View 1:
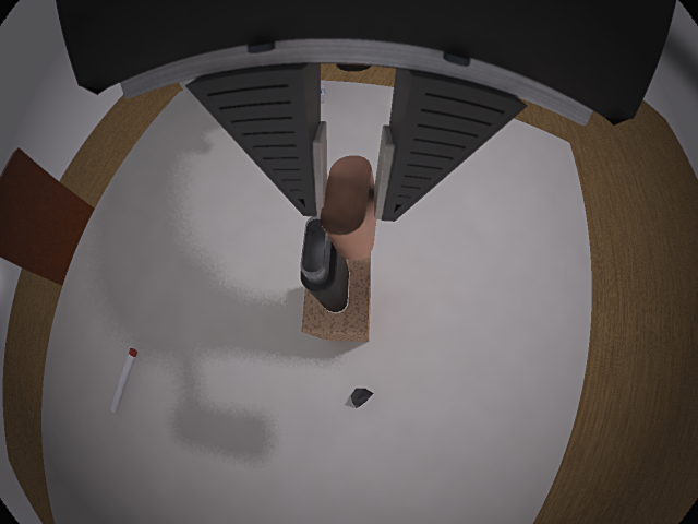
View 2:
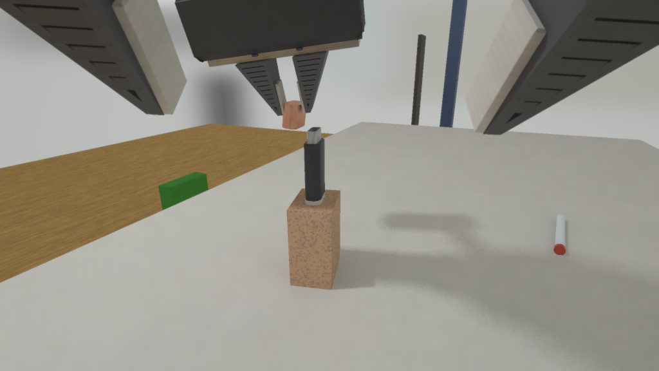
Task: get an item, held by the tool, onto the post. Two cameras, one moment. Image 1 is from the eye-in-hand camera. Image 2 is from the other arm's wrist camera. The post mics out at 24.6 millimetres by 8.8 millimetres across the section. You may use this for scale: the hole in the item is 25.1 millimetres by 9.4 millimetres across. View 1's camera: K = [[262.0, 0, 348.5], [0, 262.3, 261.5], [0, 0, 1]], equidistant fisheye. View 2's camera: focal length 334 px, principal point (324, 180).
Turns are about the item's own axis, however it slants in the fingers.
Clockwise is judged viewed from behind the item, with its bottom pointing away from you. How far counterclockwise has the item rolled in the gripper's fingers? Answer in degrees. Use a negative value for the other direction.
-5

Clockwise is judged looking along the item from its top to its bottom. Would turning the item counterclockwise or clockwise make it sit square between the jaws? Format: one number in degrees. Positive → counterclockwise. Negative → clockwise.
5

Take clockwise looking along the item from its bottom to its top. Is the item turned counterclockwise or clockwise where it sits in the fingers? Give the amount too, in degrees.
Counterclockwise, 5°
